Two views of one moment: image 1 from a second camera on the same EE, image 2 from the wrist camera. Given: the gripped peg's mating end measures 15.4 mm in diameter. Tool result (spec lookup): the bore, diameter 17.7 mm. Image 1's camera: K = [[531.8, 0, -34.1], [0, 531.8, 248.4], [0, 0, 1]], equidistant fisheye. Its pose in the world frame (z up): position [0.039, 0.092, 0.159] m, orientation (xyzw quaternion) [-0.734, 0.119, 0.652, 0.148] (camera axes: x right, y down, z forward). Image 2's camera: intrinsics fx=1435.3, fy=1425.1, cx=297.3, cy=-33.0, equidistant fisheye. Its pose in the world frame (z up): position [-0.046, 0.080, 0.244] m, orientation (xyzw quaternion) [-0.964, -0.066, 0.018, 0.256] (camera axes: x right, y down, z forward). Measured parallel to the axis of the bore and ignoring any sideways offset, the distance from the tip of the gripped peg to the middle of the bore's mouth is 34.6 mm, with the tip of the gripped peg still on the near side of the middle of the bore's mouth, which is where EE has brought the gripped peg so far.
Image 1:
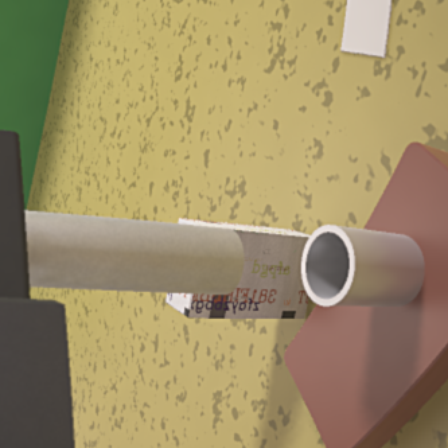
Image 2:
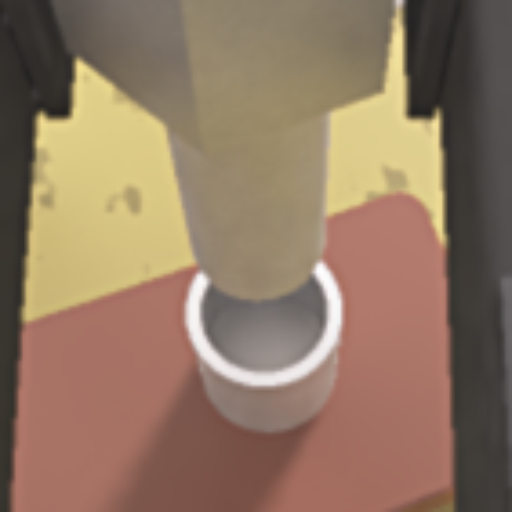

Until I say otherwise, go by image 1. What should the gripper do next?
It's lined up and straight, so guide it straight in.
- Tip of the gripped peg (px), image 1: [225, 261]
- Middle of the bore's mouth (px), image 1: [326, 265]
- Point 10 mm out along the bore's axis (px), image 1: [300, 263]
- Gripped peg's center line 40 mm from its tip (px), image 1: [62, 251]
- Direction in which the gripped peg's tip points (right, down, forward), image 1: [0.99, 0.06, 0.11]
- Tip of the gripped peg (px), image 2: [257, 236]
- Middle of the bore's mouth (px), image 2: [264, 311]
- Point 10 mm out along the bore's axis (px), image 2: [262, 290]
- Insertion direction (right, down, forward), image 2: [0.00, 0.50, 0.87]
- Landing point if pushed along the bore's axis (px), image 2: [264, 317]
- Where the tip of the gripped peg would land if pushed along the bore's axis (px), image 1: [327, 268]
